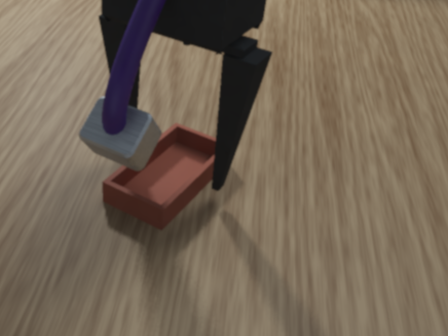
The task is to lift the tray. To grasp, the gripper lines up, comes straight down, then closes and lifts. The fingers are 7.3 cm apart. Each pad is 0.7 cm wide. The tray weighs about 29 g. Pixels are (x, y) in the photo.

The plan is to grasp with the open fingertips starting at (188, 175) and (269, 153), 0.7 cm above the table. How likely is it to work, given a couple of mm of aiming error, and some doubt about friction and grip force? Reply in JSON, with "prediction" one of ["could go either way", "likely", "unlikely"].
{"prediction": "likely"}
